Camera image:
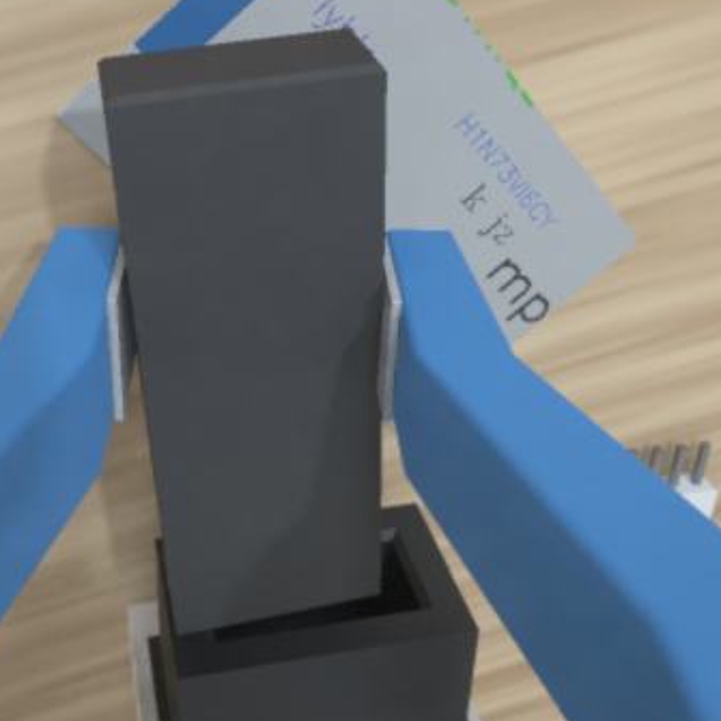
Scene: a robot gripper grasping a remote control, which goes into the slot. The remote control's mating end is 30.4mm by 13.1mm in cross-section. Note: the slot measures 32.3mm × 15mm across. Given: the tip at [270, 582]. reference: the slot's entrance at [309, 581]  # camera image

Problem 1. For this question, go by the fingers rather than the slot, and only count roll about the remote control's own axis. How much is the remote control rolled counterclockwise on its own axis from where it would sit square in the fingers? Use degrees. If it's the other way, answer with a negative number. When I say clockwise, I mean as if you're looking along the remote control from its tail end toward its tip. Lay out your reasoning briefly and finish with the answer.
Across its tip, its midline runs from [176, 601] to [362, 564]
Square in the fingers, that would run from [176, 585] to [365, 579]
So it's rolled about 12° counterclockwise
Answer: 12

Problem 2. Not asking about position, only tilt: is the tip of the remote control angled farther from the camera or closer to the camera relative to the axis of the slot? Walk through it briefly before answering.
If it were straight, the remote control would be seen about 44° from end-on
It's seen about 40° from end-on
Its tail end leans 44 - 40 = 4° closer to the camera, so its tip points farther from the camera
Answer: farther

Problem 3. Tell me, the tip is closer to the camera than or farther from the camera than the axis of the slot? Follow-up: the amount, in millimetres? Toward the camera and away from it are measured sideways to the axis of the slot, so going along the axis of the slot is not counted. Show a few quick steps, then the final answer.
Tip at [270, 582], slot at [309, 581]
Gap along the axis ≈ 4.4 mm
Pushed straight in, it lands at [270, 603]
Its miss has a component of 23.5 px closer to the camera
Scale that way ≈ 4.93 px/mm
Offset = 23.5 / 4.93 = 4.8 mm
Answer: 4.8 mm closer

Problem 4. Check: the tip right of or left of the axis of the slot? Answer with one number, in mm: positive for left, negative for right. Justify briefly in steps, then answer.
Tip at [270, 582], slot at [309, 581]
Gap along the axis ≈ 4.4 mm
Pushed straight in, it lands at [270, 603]
Its miss has a component of 38.0 px left
Scale that way ≈ 6.43 px/mm
Offset = 38.0 / 6.43 = 5.9 mm
Answer: 5.9

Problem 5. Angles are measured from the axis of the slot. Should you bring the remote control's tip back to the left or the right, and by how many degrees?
The left, 3°

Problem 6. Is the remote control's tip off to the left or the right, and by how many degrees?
The right, 3°

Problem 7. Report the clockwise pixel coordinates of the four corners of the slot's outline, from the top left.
[200, 561], [392, 534], [422, 602], [215, 635]

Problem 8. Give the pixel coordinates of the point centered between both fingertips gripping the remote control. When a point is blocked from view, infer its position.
[254, 286]

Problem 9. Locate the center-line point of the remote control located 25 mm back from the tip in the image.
[262, 460]

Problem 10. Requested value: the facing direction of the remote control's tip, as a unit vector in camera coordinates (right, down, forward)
[0.05, 0.86, 0.50]

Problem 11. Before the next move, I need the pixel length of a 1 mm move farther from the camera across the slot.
4.8

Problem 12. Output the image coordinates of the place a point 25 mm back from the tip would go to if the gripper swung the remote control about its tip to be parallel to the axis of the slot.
[273, 451]

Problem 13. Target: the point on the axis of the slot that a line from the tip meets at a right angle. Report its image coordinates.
[309, 561]
